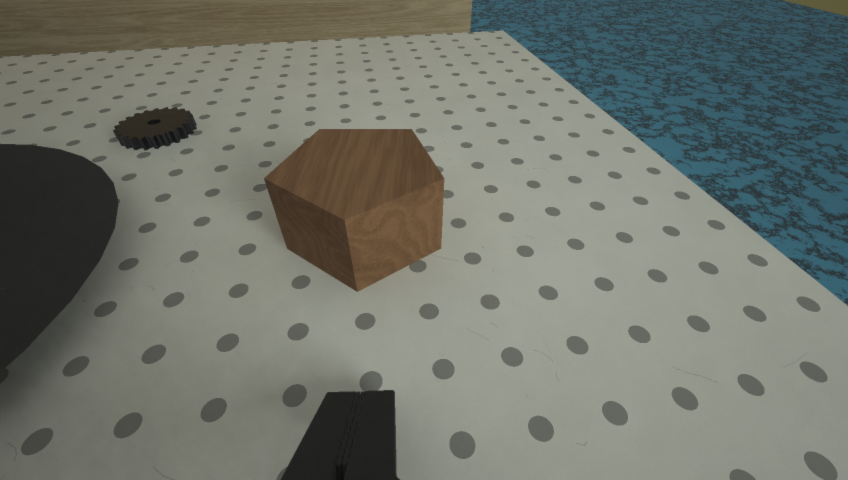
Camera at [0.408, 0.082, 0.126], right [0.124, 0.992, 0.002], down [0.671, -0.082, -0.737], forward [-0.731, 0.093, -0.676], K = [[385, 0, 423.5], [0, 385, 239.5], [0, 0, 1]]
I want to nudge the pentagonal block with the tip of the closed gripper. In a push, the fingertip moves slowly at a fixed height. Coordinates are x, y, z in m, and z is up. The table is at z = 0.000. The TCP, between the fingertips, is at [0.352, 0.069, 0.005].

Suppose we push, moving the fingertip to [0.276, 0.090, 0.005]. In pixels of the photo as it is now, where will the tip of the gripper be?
[405, 240]

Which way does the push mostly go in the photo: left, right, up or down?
up

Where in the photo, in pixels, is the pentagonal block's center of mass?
[362, 200]

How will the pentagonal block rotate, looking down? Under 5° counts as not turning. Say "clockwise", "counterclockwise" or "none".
counterclockwise
